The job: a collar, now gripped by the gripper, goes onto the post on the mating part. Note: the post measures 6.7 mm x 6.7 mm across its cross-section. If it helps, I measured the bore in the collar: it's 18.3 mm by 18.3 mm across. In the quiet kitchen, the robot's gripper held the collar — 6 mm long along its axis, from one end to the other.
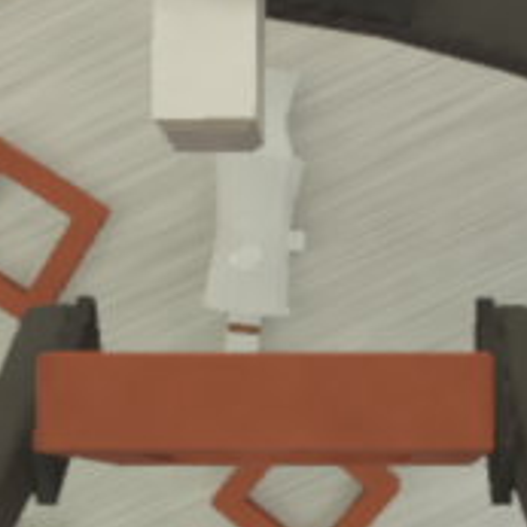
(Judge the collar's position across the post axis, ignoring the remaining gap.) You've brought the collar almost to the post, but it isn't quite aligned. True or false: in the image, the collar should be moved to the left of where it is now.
True

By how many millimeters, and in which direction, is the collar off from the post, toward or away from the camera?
8 mm away from the camera
